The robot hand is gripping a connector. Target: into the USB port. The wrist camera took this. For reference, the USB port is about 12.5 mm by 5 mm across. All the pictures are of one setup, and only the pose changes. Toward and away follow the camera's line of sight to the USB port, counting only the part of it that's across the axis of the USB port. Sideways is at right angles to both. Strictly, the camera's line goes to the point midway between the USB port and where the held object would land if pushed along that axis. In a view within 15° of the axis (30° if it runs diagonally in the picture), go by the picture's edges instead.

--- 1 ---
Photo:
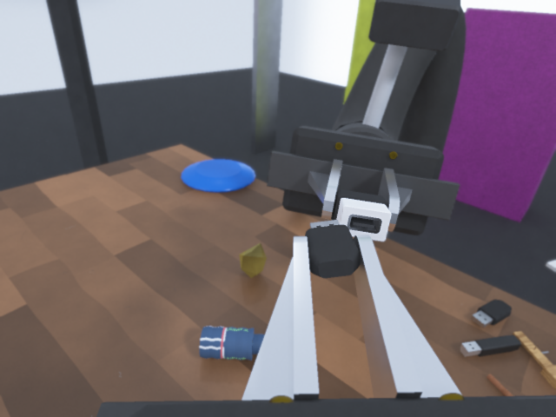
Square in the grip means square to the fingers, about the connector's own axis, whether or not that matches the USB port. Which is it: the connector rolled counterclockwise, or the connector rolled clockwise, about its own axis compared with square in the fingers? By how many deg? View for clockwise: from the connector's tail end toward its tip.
6.4° counterclockwise
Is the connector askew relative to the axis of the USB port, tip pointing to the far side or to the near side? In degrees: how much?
1.2° to the near side
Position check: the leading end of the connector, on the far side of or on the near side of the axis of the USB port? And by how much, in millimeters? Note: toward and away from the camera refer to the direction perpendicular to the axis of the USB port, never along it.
6.4 mm to the near side
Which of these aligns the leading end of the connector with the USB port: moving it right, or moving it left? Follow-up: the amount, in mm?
16.9 mm right
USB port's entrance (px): [364, 224]
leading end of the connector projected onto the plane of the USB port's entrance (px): [323, 221]

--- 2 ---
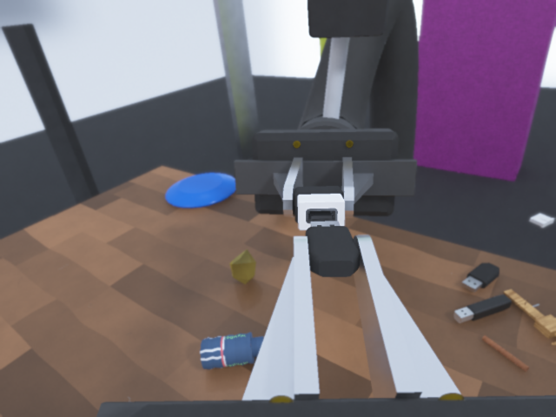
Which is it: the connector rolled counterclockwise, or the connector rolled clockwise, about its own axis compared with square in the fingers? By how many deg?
0.0°
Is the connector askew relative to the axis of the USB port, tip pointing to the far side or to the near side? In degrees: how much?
0.0°
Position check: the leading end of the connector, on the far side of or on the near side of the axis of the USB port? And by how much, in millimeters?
0.0 mm
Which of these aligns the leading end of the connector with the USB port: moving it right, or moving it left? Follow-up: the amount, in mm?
0.0 mm
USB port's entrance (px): [321, 216]
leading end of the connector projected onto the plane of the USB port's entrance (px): [321, 216]

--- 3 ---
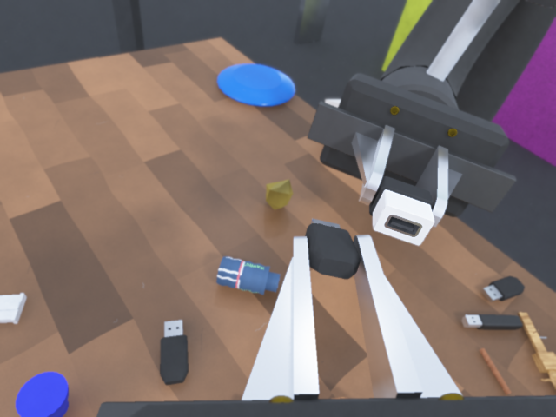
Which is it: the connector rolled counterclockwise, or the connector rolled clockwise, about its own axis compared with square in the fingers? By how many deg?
14.3° clockwise
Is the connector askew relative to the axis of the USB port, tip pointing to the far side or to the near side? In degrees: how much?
14.0° to the far side
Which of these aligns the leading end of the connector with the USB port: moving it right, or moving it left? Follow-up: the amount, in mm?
32.7 mm right
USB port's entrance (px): [403, 225]
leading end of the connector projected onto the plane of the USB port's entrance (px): [325, 221]

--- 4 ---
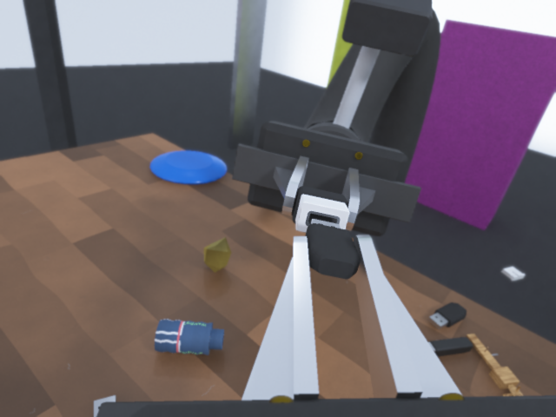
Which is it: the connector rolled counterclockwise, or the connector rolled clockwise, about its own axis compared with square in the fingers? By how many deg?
13.7° clockwise
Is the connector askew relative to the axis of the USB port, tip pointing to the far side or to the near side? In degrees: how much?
0.2° to the near side
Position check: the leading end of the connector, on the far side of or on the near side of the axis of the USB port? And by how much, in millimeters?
0.2 mm to the far side
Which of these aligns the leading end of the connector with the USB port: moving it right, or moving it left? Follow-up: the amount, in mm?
0.2 mm left
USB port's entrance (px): [322, 221]
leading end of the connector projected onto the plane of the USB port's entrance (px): [323, 221]

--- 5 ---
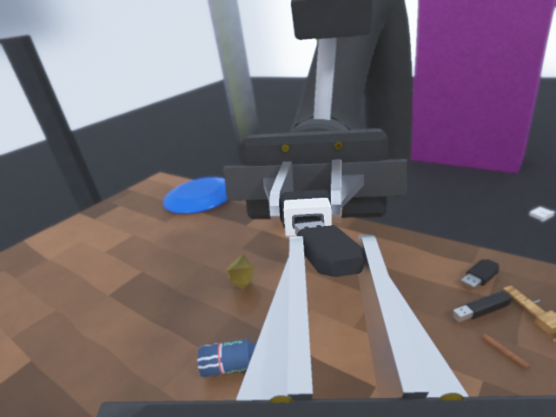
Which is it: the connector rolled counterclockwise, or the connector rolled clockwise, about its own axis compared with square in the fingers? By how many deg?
0.1° counterclockwise
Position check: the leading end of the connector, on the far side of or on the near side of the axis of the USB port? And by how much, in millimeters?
1.5 mm to the near side
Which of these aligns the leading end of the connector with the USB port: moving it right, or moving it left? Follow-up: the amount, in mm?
0.3 mm right
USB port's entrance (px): [308, 221]
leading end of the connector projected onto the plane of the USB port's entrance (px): [306, 218]

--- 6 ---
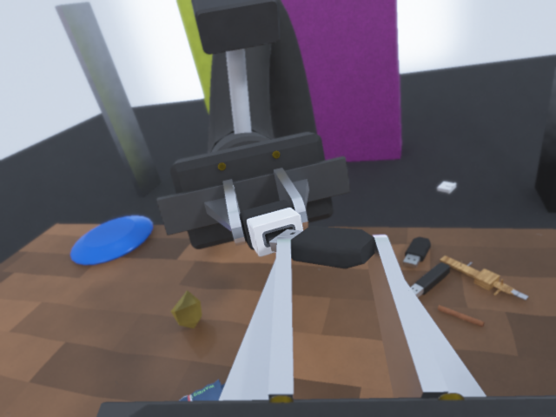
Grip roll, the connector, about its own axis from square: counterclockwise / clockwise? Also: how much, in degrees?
18.1° counterclockwise
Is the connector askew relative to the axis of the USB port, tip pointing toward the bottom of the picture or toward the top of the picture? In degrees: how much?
7.0° down
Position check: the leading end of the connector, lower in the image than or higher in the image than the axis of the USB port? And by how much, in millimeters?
0.1 mm lower
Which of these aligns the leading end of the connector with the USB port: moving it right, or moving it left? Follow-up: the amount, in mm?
1.7 mm right
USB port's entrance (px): [279, 235]
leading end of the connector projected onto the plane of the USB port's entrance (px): [275, 236]

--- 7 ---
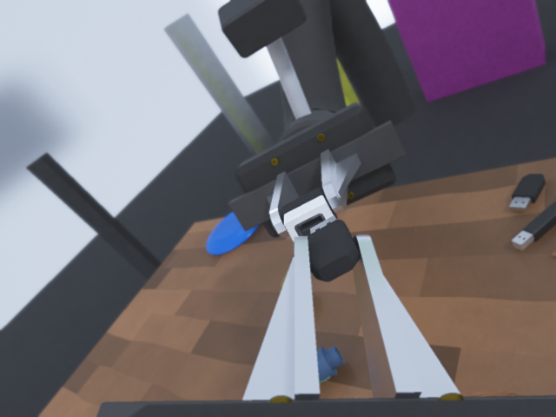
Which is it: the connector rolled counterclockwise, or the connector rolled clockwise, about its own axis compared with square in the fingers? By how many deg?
30.1° counterclockwise
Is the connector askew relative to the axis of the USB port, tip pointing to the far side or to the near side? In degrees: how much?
0.0°
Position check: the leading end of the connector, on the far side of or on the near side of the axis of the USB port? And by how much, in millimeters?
2.6 mm to the near side
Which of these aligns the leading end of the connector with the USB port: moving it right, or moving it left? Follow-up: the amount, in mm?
5.8 mm left
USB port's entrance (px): [310, 225]
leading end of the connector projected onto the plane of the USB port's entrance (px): [322, 217]

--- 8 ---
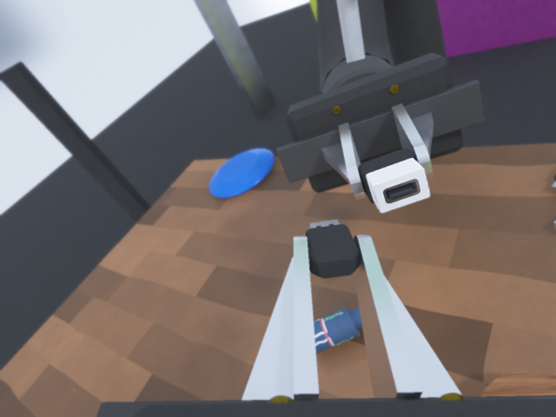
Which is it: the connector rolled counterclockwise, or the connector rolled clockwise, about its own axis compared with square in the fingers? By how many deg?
7.4° counterclockwise
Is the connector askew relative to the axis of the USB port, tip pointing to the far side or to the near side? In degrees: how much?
8.0° to the far side
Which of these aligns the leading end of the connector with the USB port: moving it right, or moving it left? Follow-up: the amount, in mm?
35.0 mm right
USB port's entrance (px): [401, 191]
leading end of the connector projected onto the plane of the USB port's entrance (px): [324, 225]
